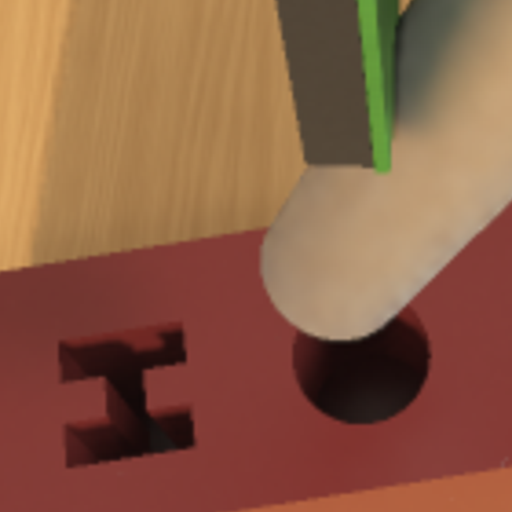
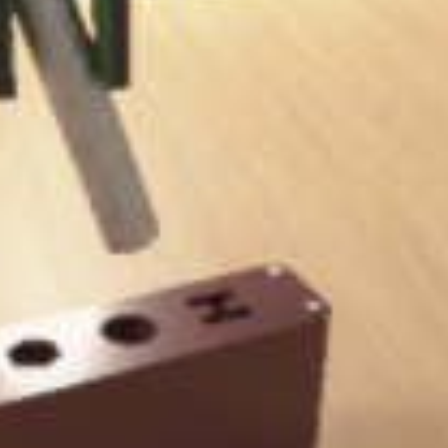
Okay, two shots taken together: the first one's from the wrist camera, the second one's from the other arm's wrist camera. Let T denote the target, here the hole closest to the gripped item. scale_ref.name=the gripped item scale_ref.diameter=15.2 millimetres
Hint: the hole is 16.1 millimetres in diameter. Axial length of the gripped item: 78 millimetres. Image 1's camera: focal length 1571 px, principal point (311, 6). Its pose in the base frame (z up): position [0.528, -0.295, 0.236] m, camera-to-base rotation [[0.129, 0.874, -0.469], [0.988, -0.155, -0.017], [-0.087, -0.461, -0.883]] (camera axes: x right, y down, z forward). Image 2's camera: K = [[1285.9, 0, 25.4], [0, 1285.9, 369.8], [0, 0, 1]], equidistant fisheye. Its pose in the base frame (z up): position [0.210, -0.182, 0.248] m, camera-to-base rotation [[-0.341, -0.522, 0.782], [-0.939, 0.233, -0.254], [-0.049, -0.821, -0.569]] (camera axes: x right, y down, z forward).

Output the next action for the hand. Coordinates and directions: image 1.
Tilt the gripped item's upper end 16° to the left and 5° away from the viewer, pivoting on its bottom. Move the gripped item 0.5 mm to the right and 1.4 mm toward the viewer. Then guide it straight in.
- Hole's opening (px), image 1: (361, 354)
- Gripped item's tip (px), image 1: (335, 264)
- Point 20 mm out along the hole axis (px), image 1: (349, 304)
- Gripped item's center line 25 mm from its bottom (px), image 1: (401, 182)
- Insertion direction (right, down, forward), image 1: [0.09, 0.46, 0.88]
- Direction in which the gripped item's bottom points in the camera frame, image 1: [-0.21, 0.43, 0.88]
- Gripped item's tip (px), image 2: (132, 237)
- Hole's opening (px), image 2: (128, 329)
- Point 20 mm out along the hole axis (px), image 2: (128, 265)
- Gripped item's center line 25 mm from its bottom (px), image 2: (102, 156)
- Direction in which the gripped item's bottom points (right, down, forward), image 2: [0.34, 0.75, 0.56]
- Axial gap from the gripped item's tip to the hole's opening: 29.1 mm
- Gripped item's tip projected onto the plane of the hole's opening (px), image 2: (133, 331)
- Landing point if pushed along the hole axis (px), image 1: (354, 343)
